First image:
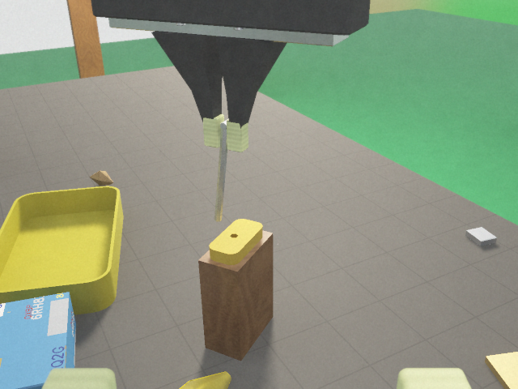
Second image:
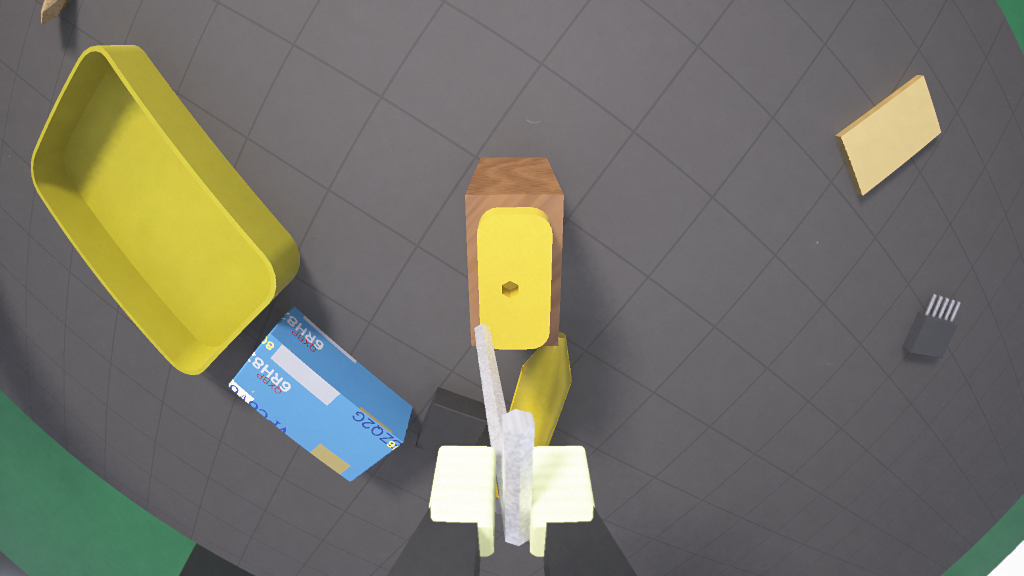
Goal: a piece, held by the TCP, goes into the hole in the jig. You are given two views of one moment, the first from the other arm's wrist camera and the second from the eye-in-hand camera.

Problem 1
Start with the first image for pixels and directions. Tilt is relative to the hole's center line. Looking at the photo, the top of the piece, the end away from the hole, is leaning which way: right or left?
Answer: right
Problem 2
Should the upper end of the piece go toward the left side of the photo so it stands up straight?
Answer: Yes
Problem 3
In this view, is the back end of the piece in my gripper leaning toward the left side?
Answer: No
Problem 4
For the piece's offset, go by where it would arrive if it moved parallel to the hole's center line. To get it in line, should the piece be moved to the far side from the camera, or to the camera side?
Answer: To the far side from the camera, 1.4 mm.
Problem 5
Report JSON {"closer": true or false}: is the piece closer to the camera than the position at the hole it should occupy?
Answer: {"closer": true}
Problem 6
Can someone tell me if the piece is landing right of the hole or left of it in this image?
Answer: It's landing left of it.
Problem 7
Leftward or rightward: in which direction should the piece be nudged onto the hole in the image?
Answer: Rightward
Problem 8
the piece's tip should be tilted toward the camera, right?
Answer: yes
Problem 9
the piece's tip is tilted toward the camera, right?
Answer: no
